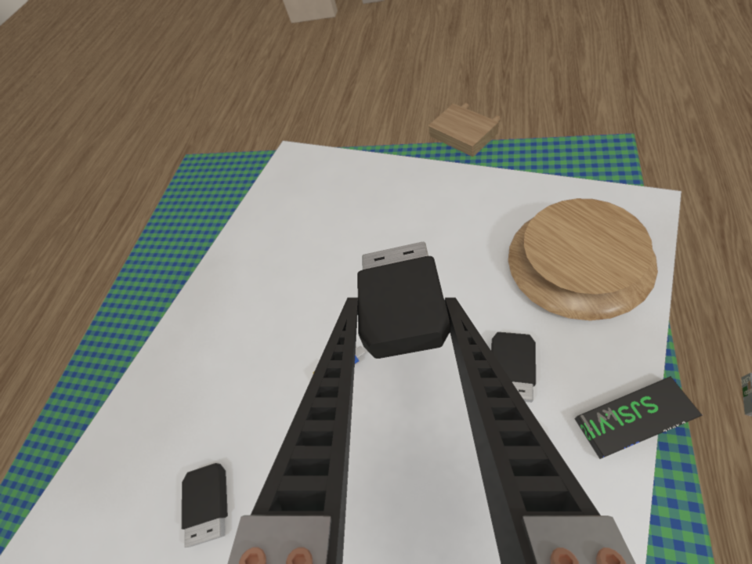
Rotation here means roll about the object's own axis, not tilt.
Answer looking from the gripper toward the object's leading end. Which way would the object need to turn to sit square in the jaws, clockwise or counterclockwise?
Clockwise
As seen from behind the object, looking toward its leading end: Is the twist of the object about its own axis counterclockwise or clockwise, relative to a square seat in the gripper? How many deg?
Counterclockwise, 13.5 deg
